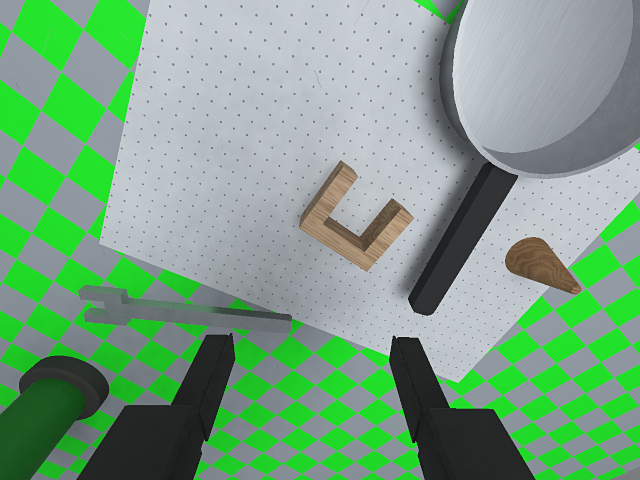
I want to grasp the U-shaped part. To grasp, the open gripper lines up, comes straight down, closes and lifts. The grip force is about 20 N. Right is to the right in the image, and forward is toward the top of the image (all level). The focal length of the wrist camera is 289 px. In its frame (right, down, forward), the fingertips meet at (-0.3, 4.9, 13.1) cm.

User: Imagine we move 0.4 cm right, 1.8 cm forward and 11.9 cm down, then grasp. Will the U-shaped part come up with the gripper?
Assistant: No.

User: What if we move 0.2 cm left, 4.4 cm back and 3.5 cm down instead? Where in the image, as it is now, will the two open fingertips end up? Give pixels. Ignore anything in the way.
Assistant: (254, 358) and (367, 360)

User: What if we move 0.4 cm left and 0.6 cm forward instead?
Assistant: (223, 336) and (383, 338)

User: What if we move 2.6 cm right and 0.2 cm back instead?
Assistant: (292, 349) and (447, 351)

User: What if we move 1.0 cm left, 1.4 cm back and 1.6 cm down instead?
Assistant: (225, 343) and (361, 345)

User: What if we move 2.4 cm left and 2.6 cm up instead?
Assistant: (150, 398) and (342, 400)

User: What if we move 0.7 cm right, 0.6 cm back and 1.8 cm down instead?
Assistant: (258, 328) and (394, 330)

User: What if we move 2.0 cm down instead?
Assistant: (244, 316) and (381, 318)

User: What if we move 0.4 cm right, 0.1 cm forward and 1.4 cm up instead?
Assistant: (233, 368) and (407, 371)
